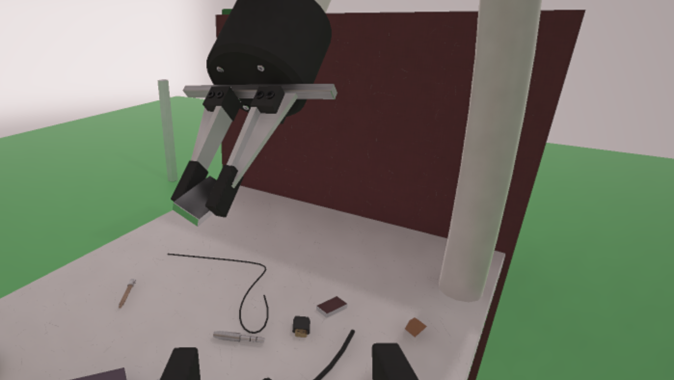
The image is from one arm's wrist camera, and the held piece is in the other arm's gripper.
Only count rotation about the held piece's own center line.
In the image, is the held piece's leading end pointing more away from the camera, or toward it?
Toward
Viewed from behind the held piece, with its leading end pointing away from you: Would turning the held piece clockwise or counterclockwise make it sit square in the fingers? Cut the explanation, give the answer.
Clockwise
